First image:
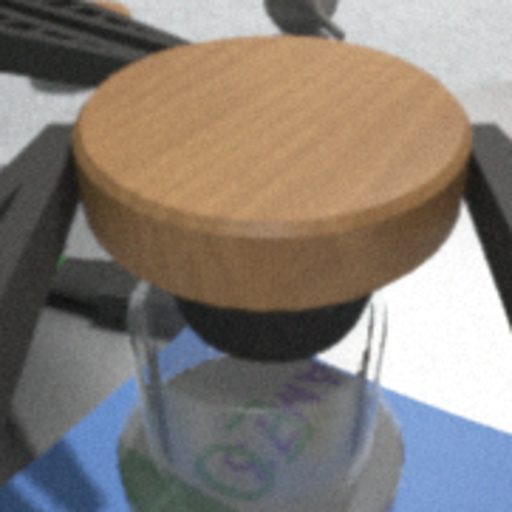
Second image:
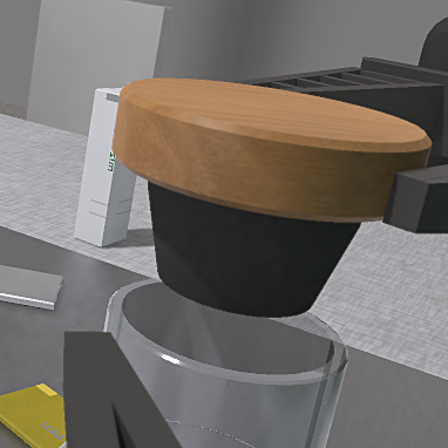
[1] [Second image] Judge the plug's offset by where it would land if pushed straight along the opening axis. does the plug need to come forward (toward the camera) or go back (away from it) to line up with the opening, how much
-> forward, 4 mm
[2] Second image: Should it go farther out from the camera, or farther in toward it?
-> Farther in toward the camera, 4 mm.
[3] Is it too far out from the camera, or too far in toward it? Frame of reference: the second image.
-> Too far out from the camera, 4 mm.
